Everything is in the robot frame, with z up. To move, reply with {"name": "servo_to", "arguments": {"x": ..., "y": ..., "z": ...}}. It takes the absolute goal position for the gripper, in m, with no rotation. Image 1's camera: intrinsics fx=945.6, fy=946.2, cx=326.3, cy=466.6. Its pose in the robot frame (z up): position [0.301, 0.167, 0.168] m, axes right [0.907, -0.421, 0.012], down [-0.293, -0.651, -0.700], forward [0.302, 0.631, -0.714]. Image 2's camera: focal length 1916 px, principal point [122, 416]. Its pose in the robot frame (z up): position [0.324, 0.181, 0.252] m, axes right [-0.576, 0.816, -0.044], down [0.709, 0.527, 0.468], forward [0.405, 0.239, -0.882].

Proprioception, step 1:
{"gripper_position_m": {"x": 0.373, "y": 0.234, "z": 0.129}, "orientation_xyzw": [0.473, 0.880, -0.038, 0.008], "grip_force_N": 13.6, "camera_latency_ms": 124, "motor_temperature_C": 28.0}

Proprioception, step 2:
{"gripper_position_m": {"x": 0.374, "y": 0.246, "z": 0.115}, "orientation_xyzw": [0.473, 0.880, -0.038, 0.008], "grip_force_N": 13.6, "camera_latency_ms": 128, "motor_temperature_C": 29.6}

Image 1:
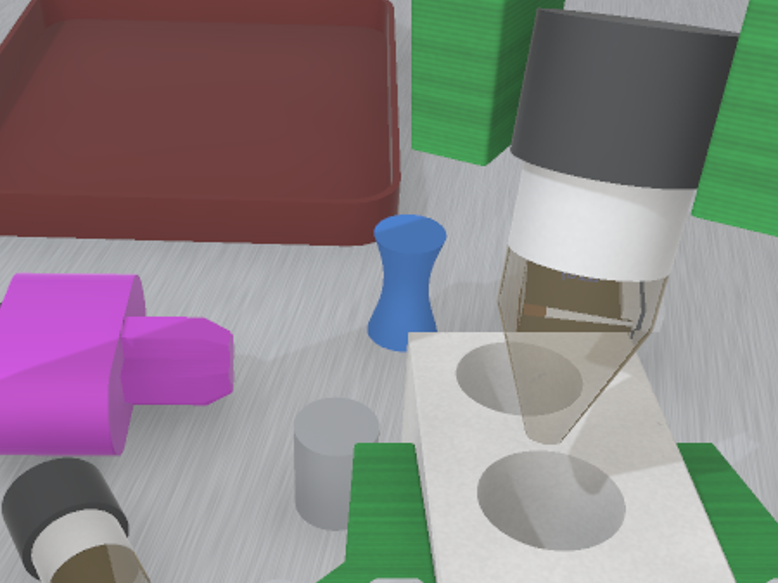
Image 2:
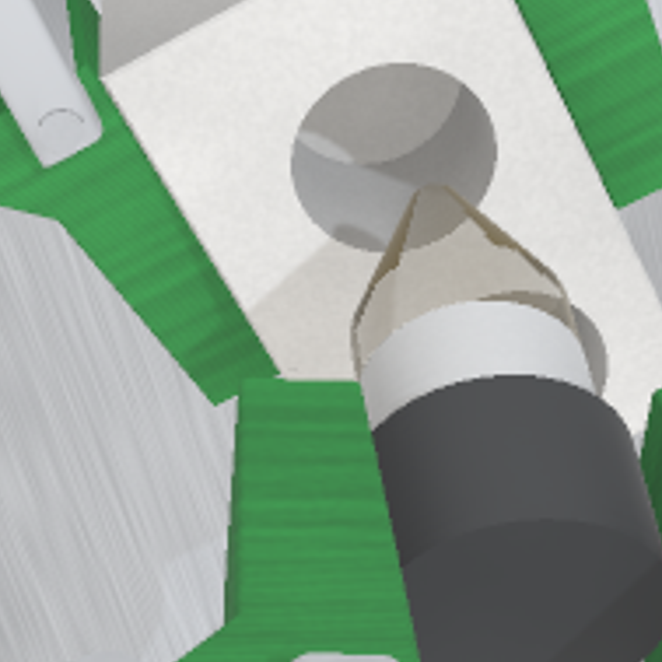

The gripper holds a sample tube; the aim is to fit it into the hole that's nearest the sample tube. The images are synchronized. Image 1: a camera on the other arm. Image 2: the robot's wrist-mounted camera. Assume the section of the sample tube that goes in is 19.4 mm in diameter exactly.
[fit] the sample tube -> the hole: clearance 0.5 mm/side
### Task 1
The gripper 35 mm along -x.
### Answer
{"name": "servo_to", "arguments": {"x": 0.339, "y": 0.246, "z": 0.115}}
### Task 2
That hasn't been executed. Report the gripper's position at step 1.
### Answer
{"x": 0.373, "y": 0.234, "z": 0.129}
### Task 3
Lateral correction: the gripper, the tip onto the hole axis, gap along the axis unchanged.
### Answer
{"name": "servo_to", "arguments": {"x": 0.375, "y": 0.244, "z": 0.115}}
